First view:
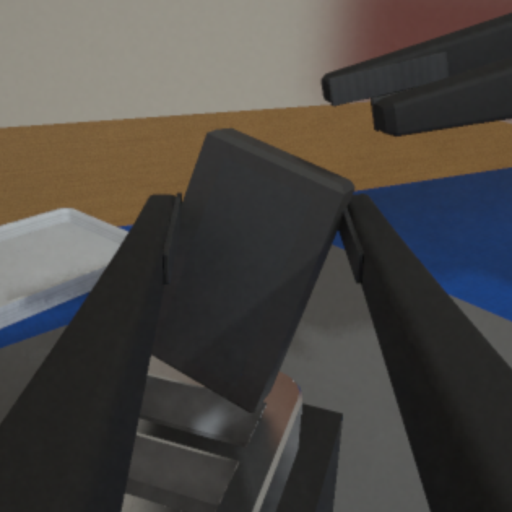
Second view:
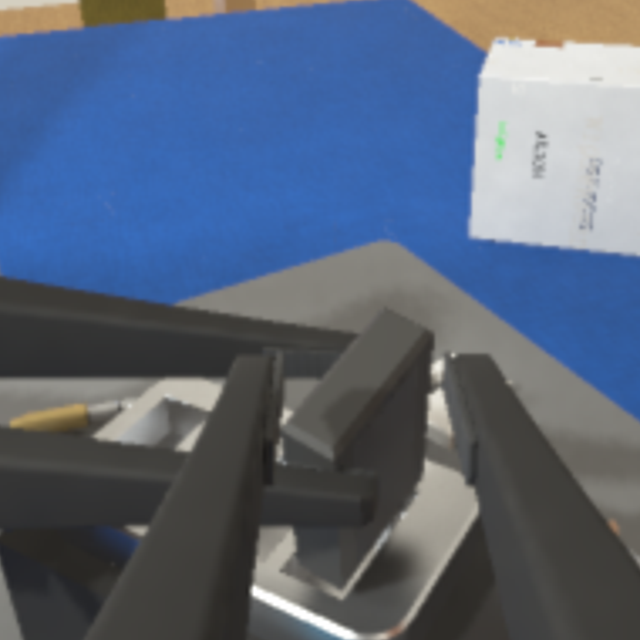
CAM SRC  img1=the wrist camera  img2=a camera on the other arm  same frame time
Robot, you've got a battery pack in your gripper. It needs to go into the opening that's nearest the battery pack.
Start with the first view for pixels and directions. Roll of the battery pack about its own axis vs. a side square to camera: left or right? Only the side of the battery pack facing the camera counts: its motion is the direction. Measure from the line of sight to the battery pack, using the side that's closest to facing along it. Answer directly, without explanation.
Left
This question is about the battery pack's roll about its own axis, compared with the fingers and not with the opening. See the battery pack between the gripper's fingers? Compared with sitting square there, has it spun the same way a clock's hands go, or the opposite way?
It has spun the same way as a clock's hands, by 23.0°.
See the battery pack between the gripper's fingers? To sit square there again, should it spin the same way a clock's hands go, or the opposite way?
It should spin the opposite way to a clock's hands, by 23.0°.
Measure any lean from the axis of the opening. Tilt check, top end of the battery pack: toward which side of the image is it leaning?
Right
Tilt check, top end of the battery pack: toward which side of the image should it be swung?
Left
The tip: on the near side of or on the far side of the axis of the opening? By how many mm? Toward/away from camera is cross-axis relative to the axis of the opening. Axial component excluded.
Far side, 2.9 mm
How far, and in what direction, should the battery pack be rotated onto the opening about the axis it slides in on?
4.9 degrees counterclockwise
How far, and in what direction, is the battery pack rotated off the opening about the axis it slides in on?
4.9 degrees clockwise
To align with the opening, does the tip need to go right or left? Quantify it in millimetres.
Left, 4.5 mm
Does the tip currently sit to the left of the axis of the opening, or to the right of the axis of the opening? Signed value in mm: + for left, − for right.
-4.5
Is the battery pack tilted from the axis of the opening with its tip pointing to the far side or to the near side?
Near side
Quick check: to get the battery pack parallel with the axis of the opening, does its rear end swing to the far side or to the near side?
Near side
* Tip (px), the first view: (199, 371)
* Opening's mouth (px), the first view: (181, 404)
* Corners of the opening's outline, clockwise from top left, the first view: (127, 368), (265, 403), (245, 446), (95, 405)
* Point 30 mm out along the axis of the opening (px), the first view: (183, 296)
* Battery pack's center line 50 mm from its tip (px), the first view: (268, 192)
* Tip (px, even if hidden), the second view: (362, 522)
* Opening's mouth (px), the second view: (352, 529)
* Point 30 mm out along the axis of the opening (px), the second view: (351, 435)
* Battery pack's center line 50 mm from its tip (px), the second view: (360, 403)
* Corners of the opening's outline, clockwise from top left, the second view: (361, 470), (418, 491), (342, 598), (280, 570)
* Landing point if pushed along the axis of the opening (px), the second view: (362, 544)
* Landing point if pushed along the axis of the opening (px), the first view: (199, 396)
